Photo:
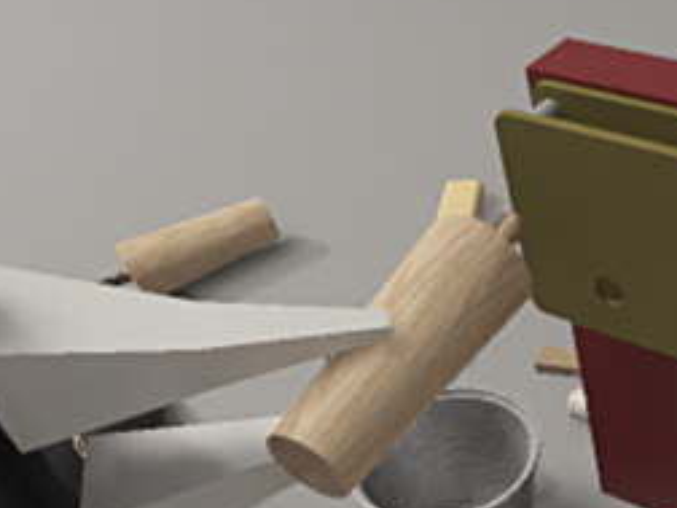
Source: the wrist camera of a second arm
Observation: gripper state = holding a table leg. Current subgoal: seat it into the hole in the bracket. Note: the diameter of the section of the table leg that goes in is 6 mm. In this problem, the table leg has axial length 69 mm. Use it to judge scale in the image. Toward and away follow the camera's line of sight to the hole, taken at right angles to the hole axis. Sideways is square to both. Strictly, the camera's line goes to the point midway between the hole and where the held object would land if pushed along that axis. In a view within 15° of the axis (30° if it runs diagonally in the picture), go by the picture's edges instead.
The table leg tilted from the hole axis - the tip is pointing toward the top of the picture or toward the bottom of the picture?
Up
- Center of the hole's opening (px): (609, 291)
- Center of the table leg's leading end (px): (514, 223)
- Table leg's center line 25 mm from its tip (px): (448, 301)
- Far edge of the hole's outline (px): (600, 298)
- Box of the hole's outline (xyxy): [594, 276, 623, 305]
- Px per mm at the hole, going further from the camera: 2.9
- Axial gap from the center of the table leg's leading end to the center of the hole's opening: 8.4 mm
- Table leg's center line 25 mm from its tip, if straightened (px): (437, 289)
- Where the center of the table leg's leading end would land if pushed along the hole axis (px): (537, 203)
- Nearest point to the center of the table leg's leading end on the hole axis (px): (587, 313)
